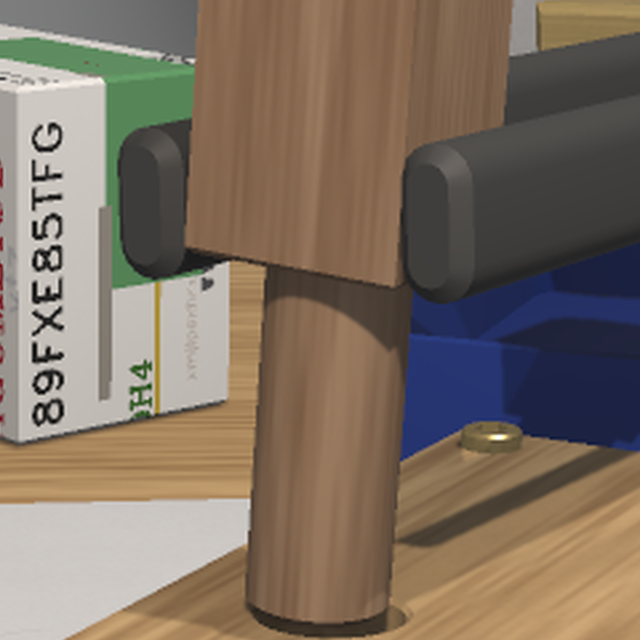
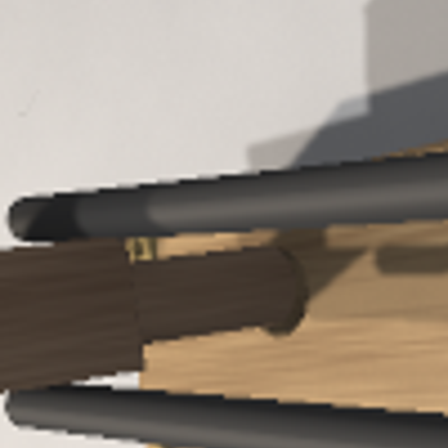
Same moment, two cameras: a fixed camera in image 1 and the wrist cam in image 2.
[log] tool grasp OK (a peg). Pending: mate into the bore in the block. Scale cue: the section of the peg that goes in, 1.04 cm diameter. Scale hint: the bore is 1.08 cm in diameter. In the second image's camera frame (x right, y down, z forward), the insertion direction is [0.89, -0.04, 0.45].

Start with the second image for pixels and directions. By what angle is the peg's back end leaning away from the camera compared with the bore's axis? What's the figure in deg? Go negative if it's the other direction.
1

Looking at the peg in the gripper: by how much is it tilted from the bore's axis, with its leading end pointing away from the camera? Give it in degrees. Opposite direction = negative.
-1

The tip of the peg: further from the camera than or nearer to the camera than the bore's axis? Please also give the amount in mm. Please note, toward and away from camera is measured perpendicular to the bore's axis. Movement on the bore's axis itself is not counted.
0 mm

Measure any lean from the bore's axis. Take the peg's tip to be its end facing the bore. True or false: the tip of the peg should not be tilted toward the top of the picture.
True

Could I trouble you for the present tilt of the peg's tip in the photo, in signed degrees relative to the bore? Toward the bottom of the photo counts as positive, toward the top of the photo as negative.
-4°
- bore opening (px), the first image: (332, 612)
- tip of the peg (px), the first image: (316, 605)
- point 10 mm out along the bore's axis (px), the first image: (334, 478)
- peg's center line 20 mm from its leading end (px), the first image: (335, 337)
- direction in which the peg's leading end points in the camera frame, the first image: [-0.08, 0.97, 0.25]
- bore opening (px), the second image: (277, 293)
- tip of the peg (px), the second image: (272, 284)
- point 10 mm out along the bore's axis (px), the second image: (215, 296)
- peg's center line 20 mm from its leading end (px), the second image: (144, 302)
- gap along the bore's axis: 0 mm
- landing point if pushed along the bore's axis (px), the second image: (275, 284)
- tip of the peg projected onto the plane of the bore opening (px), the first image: (316, 611)

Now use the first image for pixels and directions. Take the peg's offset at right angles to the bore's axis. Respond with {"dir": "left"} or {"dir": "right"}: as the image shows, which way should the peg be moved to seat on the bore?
{"dir": "right"}

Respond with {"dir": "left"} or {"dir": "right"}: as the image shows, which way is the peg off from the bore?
{"dir": "left"}
